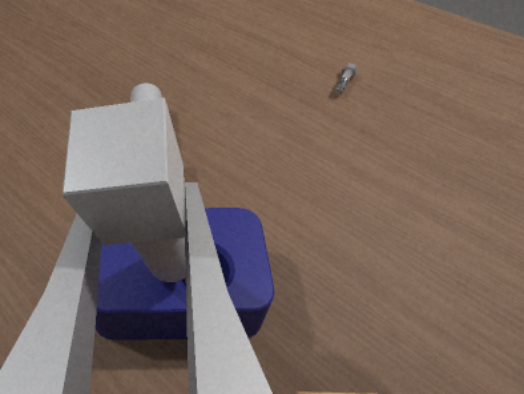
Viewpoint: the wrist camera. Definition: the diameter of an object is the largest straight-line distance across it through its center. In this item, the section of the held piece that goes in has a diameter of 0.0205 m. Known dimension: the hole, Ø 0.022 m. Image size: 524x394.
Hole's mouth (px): (204, 267)
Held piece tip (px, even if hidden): (172, 258)
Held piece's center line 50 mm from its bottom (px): (146, 205)
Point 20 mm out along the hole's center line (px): (207, 241)
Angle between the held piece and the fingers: 79°
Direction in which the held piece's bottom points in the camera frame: [0.18, 0.50, 0.85]
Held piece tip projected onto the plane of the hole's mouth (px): (172, 268)
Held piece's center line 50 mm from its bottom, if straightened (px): (174, 178)
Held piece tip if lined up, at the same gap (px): (205, 257)
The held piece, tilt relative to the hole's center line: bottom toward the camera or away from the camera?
Away
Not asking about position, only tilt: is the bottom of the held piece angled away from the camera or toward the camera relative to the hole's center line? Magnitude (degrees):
Away, 12°
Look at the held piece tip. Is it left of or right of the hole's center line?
Left
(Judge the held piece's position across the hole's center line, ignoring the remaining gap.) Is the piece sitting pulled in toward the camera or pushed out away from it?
Pulled in toward the camera, 2.0 mm.
